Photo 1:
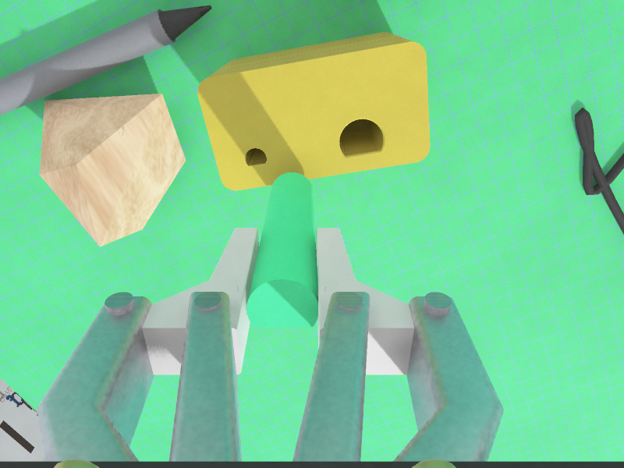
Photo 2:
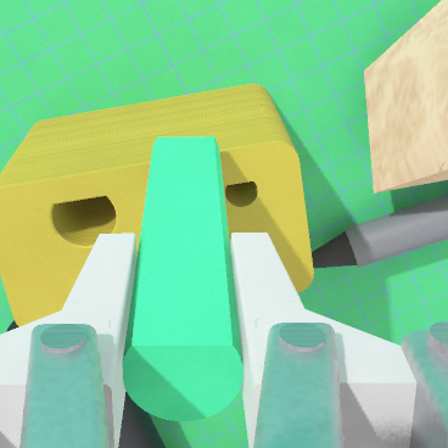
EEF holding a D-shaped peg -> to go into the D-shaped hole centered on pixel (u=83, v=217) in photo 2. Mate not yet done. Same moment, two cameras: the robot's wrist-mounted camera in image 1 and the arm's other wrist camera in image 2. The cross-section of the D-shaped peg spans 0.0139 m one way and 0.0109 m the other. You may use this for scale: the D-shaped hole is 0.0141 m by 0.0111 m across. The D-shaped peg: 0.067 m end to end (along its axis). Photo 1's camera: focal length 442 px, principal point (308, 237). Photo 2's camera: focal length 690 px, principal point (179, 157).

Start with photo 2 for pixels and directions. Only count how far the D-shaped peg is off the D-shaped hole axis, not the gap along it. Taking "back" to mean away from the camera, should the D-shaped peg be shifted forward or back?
back
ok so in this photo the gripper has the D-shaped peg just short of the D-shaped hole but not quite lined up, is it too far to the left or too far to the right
too far to the right
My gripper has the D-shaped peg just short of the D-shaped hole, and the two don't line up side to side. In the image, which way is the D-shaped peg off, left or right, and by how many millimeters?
Right, 18.9 mm
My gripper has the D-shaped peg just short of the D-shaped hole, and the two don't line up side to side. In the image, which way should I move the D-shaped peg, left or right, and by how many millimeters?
Left, 18.9 mm
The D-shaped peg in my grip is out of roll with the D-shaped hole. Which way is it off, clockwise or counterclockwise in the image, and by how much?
Clockwise, by 10°.
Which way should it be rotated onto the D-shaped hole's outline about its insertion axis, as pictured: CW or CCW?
CCW
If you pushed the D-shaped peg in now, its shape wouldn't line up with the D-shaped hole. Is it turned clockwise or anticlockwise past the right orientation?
It's turned clockwise past it.
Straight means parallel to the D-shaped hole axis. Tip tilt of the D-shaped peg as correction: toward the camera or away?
As correction, the tip should be tilted 2° away from the camera.
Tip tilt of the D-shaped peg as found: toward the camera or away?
As found, the tip is tilted 2° toward the camera.
